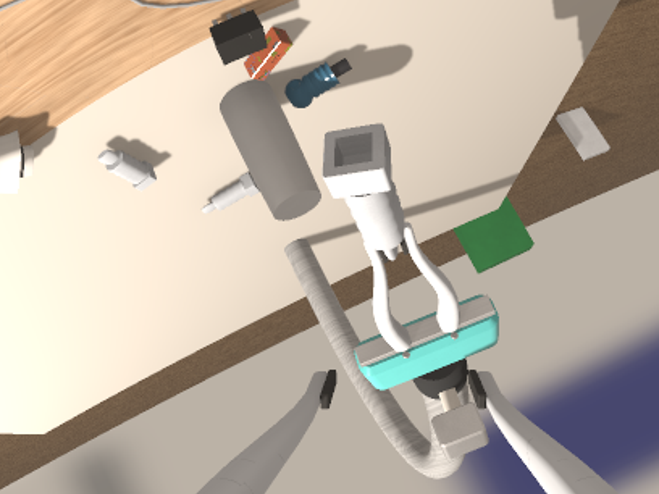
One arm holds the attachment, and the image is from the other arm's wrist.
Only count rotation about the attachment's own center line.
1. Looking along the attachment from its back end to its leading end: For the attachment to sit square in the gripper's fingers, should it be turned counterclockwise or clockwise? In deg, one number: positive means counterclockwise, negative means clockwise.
-18
